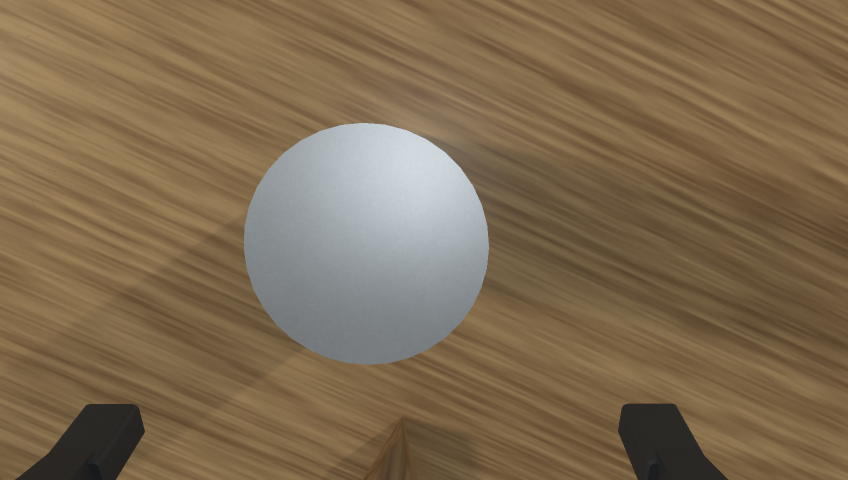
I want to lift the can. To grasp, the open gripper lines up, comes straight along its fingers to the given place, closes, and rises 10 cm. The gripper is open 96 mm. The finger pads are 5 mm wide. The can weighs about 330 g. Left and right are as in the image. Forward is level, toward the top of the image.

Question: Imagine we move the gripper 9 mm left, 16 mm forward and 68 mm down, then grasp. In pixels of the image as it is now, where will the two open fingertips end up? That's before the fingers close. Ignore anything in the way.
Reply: (212, 270) and (523, 269)

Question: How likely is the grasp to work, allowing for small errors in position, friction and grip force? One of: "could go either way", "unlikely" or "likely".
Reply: likely
